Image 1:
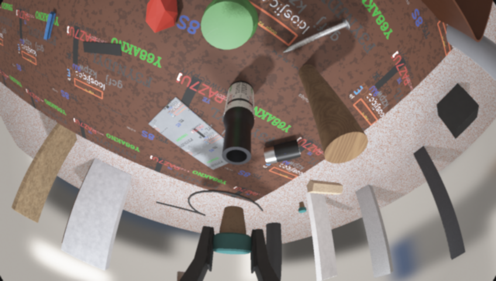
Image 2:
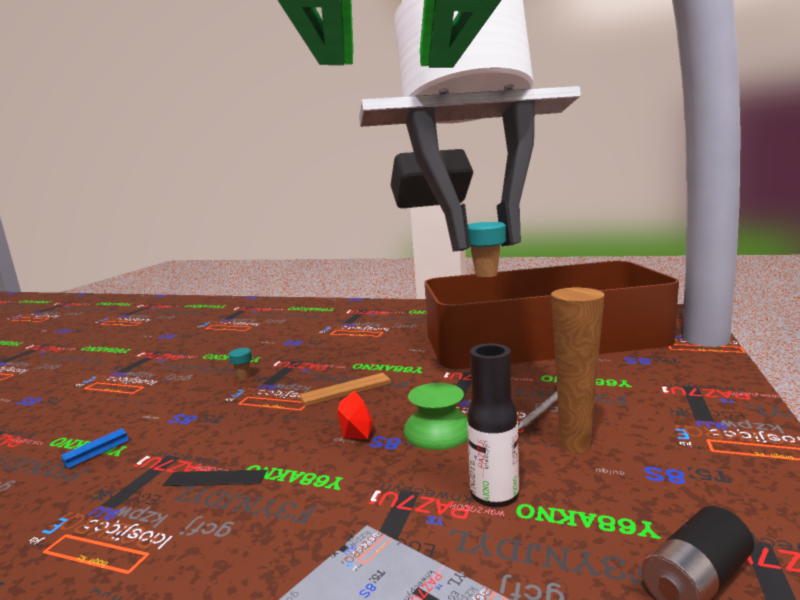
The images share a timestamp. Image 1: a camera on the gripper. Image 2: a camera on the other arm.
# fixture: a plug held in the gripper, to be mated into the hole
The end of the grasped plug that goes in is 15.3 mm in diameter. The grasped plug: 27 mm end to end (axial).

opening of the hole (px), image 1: (236,156)
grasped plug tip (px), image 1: (233,209)
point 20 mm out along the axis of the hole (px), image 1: (235,179)
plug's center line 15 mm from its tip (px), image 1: (232,232)
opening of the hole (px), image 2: (490,350)
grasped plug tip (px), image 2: (486,274)
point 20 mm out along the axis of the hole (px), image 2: (489,316)
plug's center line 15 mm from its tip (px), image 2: (485,247)
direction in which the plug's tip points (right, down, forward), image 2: [0.08, 0.96, 0.27]
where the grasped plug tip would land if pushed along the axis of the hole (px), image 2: (488,349)
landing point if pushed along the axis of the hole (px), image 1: (236,154)
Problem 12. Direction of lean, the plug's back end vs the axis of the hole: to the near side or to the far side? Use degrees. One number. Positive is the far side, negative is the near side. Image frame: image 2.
0
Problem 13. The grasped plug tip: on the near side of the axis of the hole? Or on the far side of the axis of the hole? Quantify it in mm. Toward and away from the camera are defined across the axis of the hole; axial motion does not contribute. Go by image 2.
2.6 mm to the far side
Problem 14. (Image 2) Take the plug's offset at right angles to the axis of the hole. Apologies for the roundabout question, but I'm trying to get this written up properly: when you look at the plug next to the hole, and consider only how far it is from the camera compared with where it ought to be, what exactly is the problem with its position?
It's too far from the camera
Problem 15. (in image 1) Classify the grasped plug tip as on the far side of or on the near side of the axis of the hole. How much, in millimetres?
2.7 mm to the near side
